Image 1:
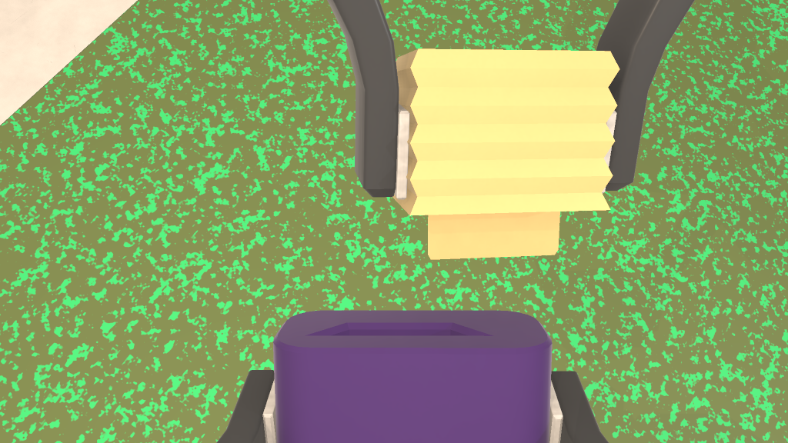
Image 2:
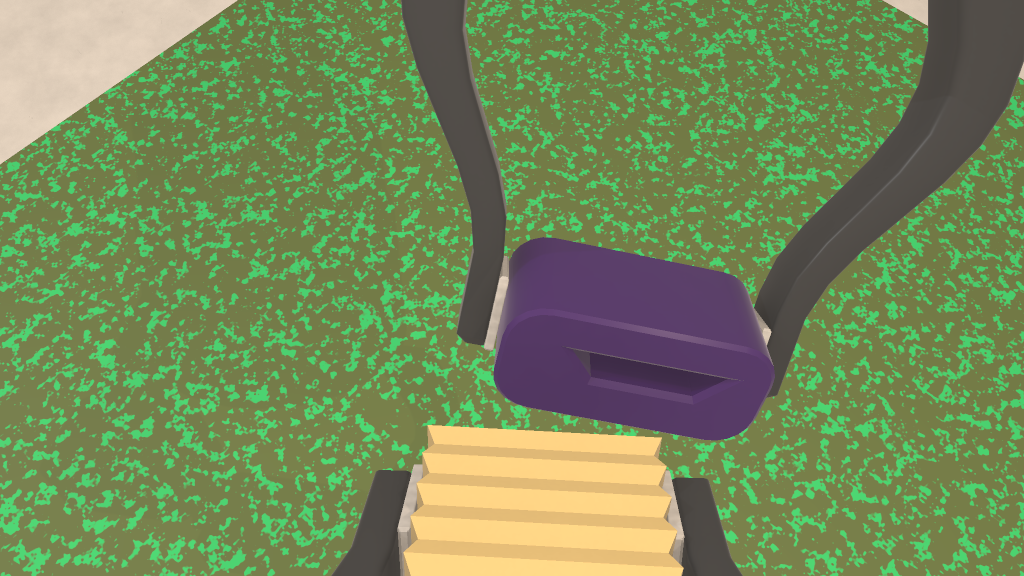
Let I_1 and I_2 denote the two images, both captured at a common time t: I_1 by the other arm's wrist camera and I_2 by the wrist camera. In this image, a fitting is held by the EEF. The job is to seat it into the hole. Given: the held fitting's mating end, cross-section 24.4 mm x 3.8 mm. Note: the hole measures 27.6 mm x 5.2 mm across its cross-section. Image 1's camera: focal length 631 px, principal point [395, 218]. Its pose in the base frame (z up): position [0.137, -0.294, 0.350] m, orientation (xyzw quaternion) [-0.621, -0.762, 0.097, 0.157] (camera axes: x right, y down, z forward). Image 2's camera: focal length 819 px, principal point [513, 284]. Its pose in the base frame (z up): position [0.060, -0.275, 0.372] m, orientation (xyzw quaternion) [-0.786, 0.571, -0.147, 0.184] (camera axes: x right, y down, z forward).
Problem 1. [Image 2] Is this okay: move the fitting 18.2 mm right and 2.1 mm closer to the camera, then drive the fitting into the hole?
Not yet. Swing the fitting's rear end 2 degrees farther from the camera, pivoting on its leading end. Turn it 10 degrees clockwise, as seen from its rear end. Then make that move, and push it straight in.
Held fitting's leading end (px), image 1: [490, 254]
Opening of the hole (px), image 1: [399, 328]
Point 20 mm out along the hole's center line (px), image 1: [398, 216]
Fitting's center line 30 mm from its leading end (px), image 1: [495, 88]
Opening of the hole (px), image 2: [646, 379]
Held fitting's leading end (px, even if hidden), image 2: [540, 441]
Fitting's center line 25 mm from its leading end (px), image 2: [539, 568]
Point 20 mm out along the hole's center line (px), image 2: [659, 466]
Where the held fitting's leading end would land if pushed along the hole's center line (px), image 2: [541, 393]
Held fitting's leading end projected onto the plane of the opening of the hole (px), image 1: [489, 316]
